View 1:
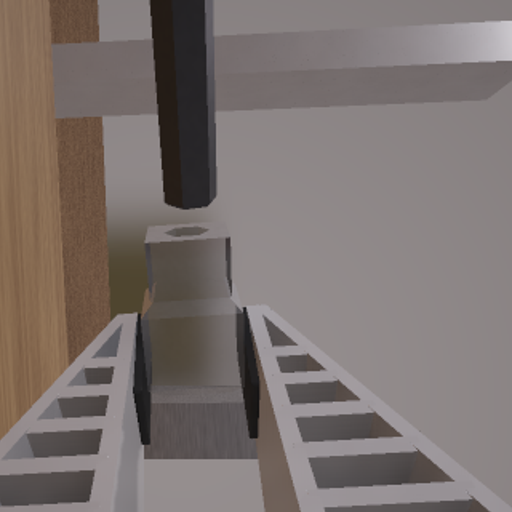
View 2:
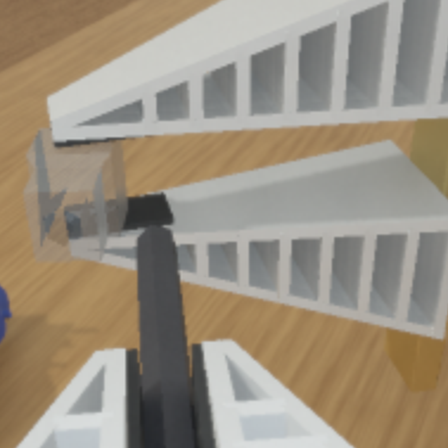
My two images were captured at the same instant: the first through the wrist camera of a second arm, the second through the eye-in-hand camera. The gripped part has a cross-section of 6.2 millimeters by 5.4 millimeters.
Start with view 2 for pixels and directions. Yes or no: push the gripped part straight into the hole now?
No. Swing the gripped part's back end 7° left and 3° away from the camera, pivoting on its tip. Roll it 12° clockwise, as seen from its back end. Shift the gripped part 14.1 mm left and 6.2 mm away from the camera. Then slide it straight in.

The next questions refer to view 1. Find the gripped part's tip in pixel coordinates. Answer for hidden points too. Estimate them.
(190, 202)

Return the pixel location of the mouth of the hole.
(186, 231)

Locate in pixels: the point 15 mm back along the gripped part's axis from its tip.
(184, 49)

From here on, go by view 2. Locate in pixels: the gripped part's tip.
(156, 242)

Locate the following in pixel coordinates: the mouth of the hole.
(62, 227)

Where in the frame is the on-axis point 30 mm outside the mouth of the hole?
(21, 336)

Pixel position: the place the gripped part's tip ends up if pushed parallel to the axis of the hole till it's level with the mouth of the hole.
(160, 221)

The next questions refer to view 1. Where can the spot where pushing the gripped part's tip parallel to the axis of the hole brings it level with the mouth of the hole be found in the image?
(194, 258)
